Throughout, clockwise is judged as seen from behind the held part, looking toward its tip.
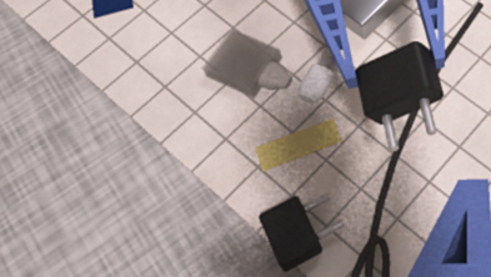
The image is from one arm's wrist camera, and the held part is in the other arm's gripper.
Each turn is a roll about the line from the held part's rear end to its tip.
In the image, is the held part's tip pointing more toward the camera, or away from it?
toward
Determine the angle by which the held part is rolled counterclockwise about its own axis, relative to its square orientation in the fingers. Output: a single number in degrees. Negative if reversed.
-24
